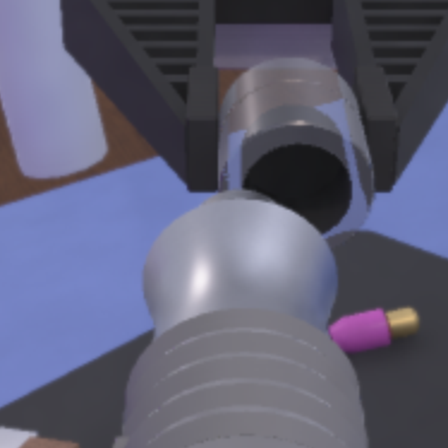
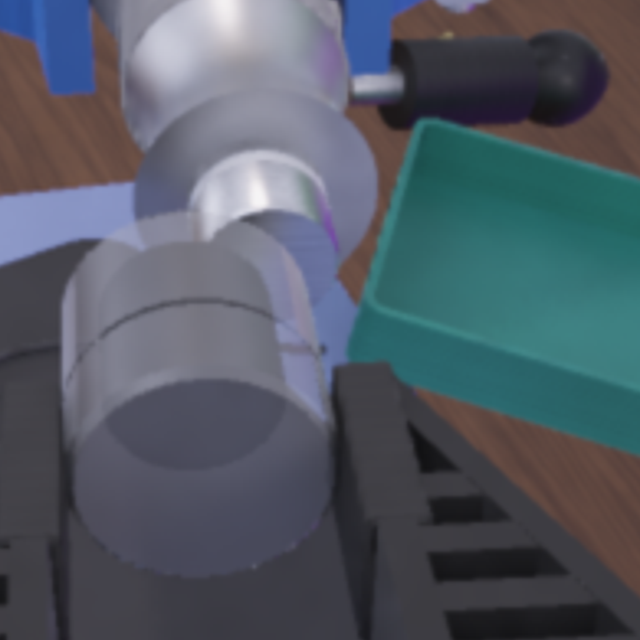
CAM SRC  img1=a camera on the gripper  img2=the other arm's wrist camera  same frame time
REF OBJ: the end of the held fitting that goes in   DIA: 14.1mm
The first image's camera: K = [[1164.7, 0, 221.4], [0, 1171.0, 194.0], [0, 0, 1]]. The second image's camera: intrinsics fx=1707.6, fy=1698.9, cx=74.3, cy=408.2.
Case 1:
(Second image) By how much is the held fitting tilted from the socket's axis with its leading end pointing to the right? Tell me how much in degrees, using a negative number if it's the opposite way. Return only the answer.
0
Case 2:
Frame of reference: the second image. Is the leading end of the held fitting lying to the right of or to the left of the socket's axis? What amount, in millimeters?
right, 8 mm
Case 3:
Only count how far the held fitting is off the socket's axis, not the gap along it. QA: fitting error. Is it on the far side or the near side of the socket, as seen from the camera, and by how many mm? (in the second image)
Far side, 2 mm
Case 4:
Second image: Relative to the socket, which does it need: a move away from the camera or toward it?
toward
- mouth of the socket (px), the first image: (297, 193)
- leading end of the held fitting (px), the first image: (238, 231)
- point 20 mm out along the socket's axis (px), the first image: (305, 269)
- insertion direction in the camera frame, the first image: [0.00, -0.49, 0.87]
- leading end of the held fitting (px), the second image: (267, 268)
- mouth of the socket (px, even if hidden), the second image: (184, 313)
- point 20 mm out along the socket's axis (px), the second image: (172, 202)
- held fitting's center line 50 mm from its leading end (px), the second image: (225, 39)
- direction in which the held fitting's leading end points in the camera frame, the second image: [0.01, 0.62, -0.79]
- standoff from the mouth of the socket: 9 mm
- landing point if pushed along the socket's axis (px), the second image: (277, 319)
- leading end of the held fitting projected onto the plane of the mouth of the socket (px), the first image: (237, 200)
